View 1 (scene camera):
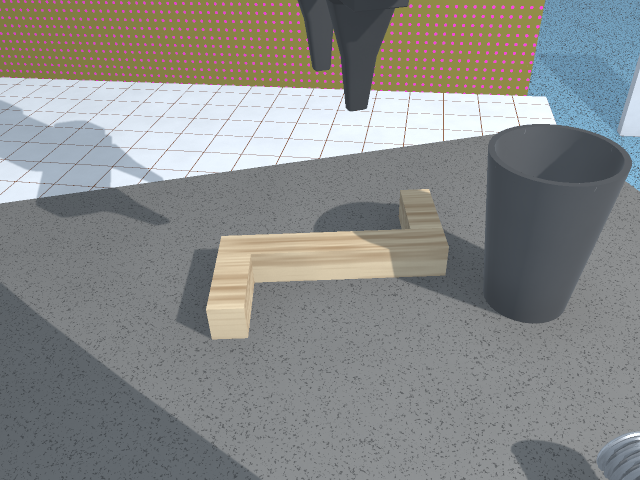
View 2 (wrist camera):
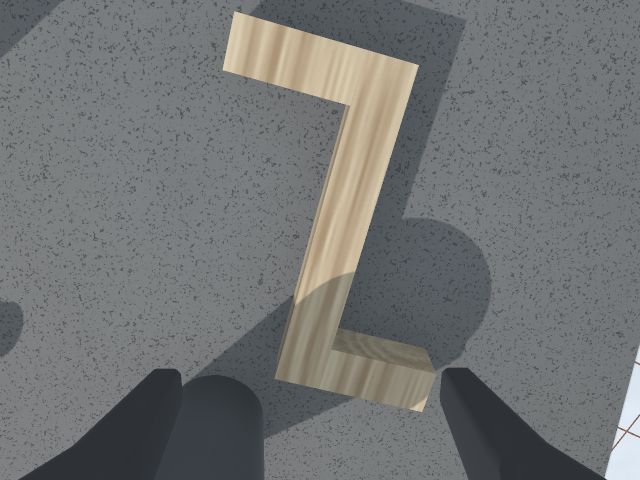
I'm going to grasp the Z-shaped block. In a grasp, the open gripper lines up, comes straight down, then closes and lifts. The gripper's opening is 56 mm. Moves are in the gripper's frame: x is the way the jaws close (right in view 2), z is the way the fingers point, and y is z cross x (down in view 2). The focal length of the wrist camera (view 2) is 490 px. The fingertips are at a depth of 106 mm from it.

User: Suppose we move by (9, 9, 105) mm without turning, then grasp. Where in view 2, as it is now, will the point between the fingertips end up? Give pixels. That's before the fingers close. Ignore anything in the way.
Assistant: (333, 262)

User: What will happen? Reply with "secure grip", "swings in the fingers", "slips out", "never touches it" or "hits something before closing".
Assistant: never touches it

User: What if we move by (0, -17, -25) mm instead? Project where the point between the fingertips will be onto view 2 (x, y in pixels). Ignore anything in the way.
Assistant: (311, 386)

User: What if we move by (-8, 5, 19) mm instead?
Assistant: (281, 359)

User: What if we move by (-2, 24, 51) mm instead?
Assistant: (307, 360)

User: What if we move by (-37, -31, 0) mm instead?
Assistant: (122, 249)
